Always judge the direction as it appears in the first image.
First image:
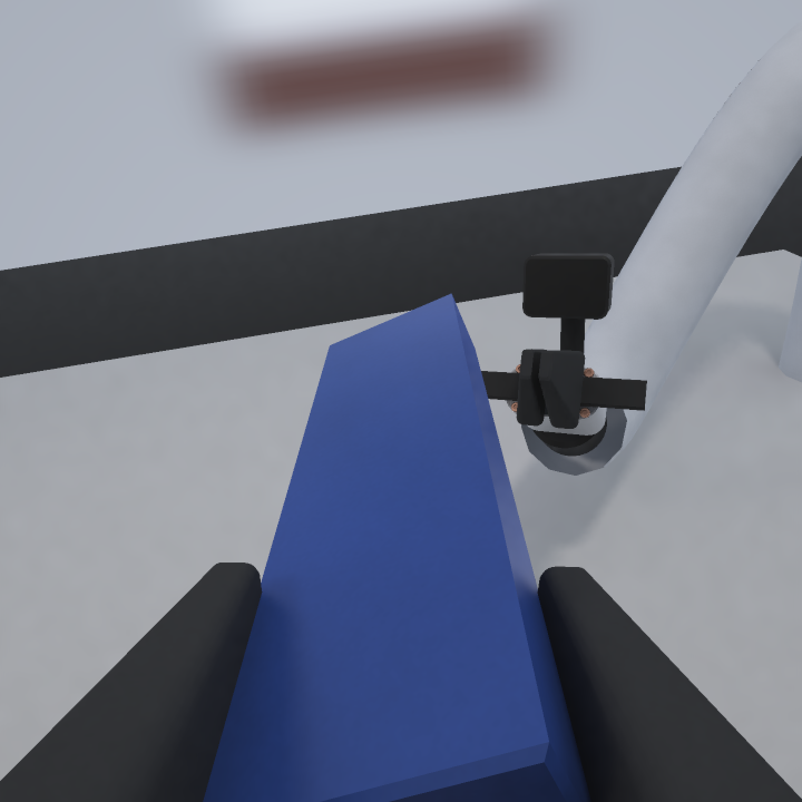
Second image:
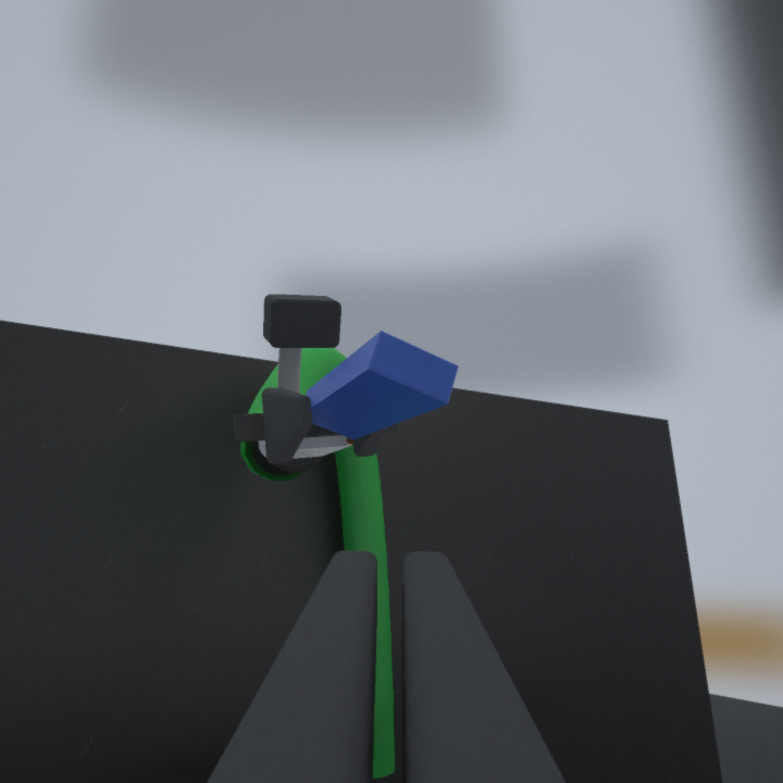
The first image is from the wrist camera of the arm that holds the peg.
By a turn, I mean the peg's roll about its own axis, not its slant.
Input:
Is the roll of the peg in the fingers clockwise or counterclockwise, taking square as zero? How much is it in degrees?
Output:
Counterclockwise, 24.8°
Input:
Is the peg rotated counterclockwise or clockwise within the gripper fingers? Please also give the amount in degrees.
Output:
Counterclockwise, 24.8°
